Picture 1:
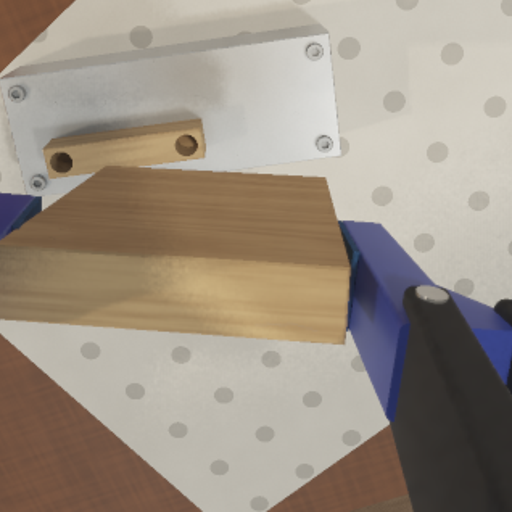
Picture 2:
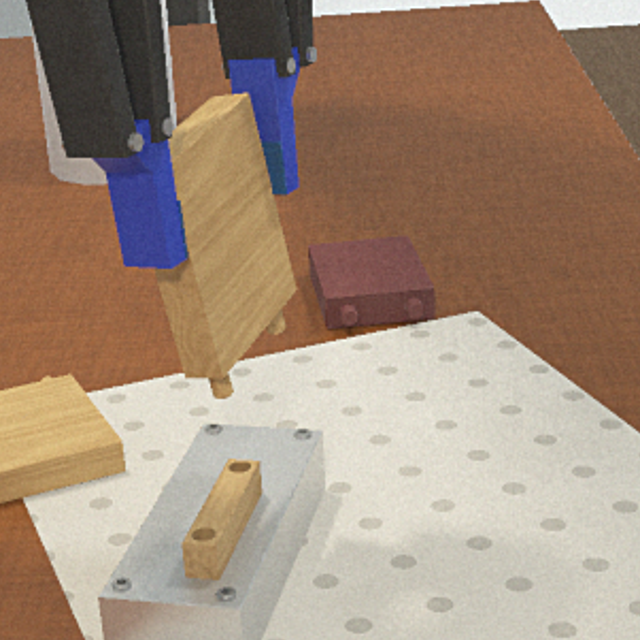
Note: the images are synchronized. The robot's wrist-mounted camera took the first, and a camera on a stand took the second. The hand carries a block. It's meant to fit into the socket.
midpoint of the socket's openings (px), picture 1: (123, 154)
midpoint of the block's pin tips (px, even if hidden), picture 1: (218, 186)
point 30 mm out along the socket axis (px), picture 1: (106, 188)
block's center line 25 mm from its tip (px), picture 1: (206, 210)
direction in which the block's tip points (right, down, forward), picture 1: [0.09, -0.13, 0.99]
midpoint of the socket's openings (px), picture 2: (222, 499)
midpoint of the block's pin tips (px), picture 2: (251, 361)
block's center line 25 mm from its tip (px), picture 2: (231, 288)
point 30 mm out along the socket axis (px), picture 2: (214, 410)
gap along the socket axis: 31.4 mm
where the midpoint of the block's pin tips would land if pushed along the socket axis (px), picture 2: (257, 451)
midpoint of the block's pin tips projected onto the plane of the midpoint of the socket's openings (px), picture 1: (220, 150)
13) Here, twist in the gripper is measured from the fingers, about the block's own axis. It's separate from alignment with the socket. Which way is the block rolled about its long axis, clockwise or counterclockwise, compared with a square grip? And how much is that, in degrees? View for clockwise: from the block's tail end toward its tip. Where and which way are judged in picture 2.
3 degrees counterclockwise
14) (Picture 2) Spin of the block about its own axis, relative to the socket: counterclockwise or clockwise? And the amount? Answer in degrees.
10 degrees clockwise
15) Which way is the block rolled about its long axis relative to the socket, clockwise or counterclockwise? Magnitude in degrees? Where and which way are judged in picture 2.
10 degrees clockwise
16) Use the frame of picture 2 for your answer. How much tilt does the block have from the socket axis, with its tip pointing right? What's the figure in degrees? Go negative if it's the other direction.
10
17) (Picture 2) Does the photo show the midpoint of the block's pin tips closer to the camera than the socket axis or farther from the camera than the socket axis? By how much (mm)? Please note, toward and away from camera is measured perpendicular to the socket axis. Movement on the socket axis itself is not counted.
28.4 mm farther
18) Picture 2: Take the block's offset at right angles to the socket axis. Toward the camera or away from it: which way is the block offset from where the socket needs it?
Away
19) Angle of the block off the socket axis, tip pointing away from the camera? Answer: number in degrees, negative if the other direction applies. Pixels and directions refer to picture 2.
1
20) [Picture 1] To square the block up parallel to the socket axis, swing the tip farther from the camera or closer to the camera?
closer
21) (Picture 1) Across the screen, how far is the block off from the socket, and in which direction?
29.3 mm to the right
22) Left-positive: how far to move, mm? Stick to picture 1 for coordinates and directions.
29.3 mm
